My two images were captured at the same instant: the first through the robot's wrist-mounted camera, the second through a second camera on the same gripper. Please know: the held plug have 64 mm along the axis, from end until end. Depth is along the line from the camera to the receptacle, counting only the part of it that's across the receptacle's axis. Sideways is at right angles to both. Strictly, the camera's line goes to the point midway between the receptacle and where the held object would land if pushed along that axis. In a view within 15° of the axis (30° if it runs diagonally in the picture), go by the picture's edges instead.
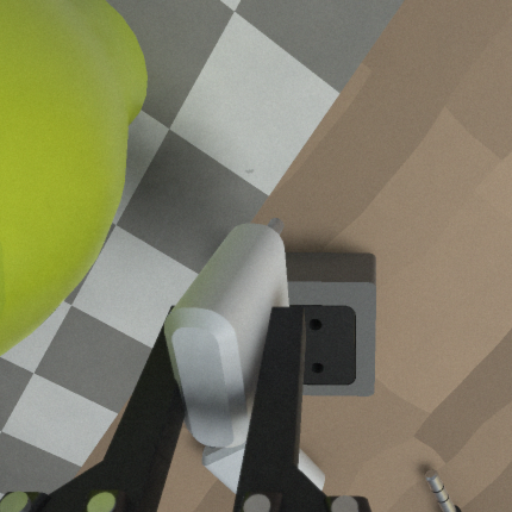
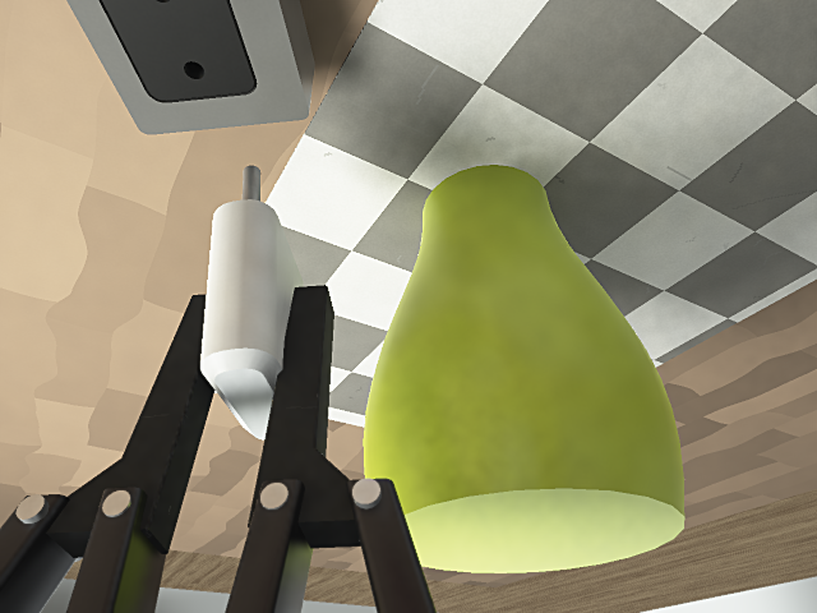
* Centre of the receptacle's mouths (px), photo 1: (316, 346)
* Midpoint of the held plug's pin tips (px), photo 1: (279, 253)
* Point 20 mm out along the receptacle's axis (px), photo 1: (311, 382)
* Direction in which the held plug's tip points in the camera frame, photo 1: [0.12, -0.55, 0.83]
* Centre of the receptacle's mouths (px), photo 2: (178, 33)
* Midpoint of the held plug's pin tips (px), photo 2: (262, 197)
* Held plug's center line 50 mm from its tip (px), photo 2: (259, 352)
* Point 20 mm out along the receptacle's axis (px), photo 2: (159, 86)
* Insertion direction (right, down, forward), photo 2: [-0.01, -0.81, 0.58]
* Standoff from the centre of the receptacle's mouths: 10.6 mm
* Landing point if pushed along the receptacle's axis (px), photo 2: (267, 170)
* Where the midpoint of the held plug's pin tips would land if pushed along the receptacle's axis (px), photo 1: (284, 238)
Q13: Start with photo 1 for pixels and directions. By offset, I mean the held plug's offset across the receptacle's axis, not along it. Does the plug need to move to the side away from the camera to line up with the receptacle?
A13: Yes
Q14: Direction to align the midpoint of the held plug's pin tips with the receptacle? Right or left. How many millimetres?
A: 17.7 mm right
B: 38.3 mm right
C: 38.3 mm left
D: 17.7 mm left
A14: A
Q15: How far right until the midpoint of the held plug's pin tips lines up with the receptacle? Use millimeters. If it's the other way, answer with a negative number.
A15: 17.7
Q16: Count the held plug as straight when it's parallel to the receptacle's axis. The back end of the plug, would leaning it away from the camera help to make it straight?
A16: No
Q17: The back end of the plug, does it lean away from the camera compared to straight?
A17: Yes
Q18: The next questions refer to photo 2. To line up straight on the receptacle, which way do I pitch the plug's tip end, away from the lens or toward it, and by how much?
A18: Toward the lens, 3°
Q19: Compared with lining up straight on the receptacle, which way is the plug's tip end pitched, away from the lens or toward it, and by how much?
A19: Away from the lens, 3°
